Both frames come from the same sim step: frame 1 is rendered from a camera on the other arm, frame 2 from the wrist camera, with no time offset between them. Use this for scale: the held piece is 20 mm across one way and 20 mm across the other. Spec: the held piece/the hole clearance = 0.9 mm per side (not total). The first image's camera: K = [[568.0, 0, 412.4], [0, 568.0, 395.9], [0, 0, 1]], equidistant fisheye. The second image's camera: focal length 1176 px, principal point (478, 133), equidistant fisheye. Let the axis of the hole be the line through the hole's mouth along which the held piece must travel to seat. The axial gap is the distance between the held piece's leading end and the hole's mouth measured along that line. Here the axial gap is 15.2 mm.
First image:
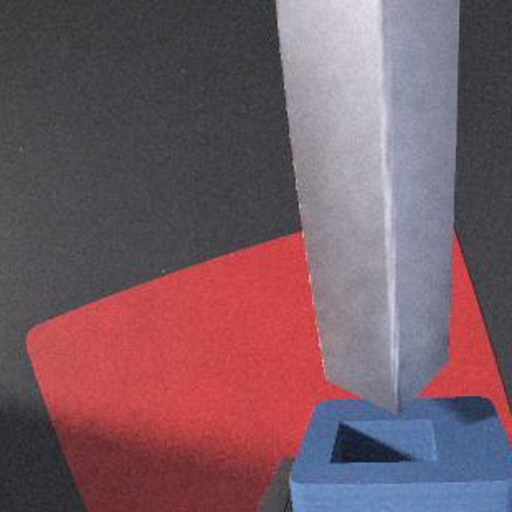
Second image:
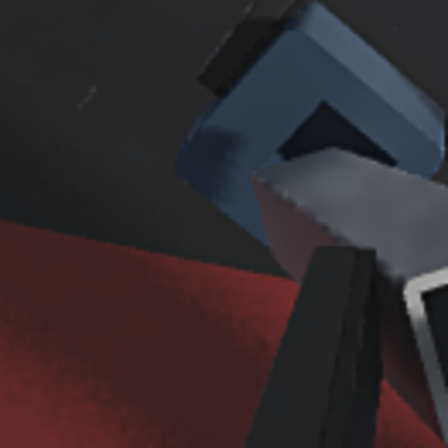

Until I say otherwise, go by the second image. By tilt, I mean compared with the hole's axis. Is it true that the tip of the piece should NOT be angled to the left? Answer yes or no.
yes

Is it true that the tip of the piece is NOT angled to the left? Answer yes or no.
no

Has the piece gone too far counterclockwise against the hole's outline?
No

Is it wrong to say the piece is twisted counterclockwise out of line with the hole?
Yes
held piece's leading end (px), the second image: (306, 203)
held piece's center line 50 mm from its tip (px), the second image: (355, 237)
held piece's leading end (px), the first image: (387, 368)
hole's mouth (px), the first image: (384, 439)
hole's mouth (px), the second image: (329, 164)

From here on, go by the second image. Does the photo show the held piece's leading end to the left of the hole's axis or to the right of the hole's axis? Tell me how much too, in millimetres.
left, 2.5 mm

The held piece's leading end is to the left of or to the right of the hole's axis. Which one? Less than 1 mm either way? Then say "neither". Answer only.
left
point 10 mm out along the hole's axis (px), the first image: (383, 396)
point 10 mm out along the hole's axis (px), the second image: (324, 183)
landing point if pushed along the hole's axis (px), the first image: (389, 432)
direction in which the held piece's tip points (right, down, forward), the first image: [0.01, 0.69, 0.73]
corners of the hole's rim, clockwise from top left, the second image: (323, 99), (399, 162), (335, 226), (261, 166)
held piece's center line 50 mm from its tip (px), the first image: (375, 147)

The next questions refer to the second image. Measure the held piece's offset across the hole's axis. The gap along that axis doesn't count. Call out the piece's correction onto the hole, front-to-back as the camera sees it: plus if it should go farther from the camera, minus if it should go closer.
-3.2 mm

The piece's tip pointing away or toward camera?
away

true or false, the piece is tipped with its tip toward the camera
false
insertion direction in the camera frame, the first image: [0.01, 0.94, 0.35]
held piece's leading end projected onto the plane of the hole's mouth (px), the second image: (315, 173)

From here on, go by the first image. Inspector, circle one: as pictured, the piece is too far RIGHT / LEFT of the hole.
Right

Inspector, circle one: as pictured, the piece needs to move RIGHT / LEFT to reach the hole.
Left
